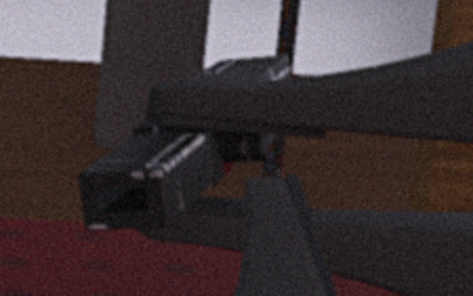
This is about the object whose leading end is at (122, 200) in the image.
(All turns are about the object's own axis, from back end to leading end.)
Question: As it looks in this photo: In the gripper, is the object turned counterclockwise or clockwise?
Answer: Counterclockwise
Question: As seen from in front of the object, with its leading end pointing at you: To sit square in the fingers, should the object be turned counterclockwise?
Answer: No
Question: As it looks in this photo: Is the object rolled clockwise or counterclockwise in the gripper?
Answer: Counterclockwise
